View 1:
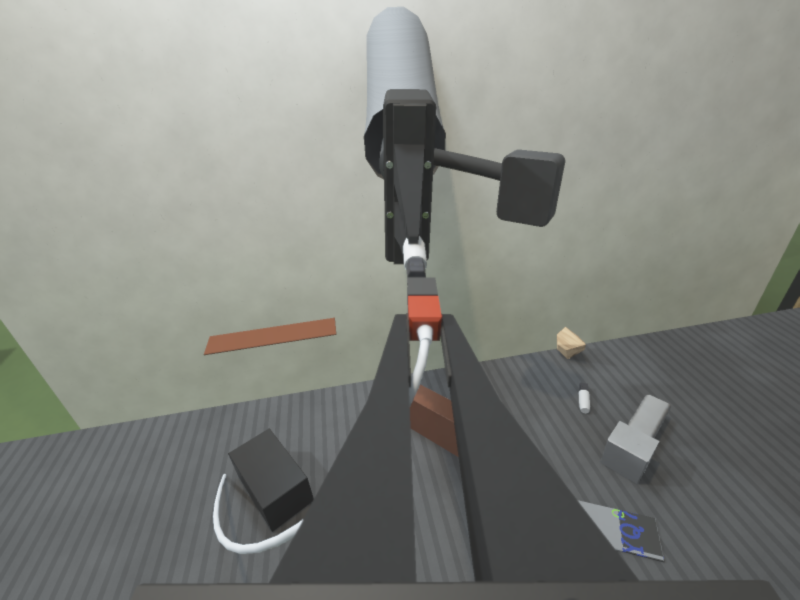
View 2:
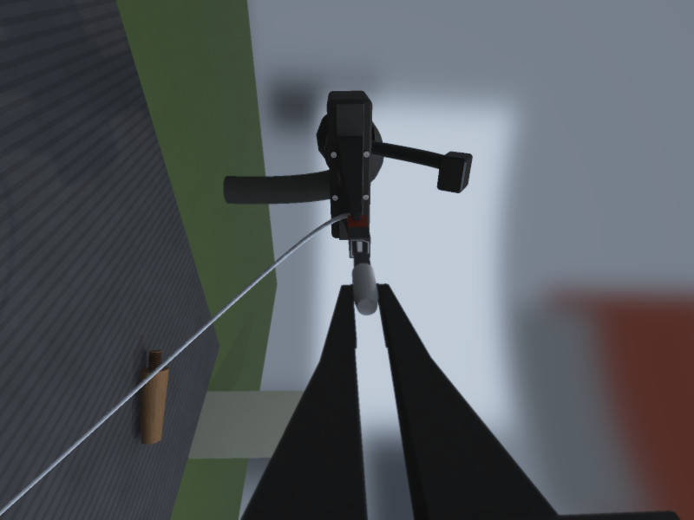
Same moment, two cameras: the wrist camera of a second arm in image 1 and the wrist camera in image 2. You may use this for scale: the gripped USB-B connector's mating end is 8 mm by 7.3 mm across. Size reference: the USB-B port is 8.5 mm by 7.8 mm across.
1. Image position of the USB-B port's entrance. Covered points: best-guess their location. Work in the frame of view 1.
(420, 288)
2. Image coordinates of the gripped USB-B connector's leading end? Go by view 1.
(416, 278)
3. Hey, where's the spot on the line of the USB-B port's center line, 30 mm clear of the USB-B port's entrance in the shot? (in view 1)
(417, 255)
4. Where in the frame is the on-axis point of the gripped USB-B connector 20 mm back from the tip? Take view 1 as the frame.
(414, 257)
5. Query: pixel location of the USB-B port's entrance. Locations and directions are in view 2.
(359, 248)
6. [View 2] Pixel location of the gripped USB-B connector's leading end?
(361, 258)
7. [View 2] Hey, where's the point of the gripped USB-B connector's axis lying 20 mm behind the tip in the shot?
(364, 282)
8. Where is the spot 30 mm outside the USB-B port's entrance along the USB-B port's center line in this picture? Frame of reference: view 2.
(364, 282)
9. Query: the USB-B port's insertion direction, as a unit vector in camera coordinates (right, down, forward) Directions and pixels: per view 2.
[-0.03, -0.51, 0.86]
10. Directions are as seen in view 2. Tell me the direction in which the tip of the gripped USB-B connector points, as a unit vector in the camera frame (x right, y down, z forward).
[-0.03, -0.51, 0.86]
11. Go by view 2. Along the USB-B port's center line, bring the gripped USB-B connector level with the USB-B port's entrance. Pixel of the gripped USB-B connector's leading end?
(360, 250)
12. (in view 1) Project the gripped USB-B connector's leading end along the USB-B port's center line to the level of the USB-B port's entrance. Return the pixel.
(417, 288)
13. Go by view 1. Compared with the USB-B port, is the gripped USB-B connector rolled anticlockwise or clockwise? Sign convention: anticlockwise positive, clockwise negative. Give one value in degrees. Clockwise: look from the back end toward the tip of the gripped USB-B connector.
0
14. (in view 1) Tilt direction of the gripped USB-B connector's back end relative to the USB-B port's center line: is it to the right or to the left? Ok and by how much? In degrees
0°
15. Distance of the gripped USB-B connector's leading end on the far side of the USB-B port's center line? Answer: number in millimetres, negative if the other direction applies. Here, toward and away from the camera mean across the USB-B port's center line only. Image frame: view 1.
0
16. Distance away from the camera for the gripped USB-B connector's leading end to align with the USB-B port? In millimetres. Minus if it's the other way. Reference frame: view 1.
0
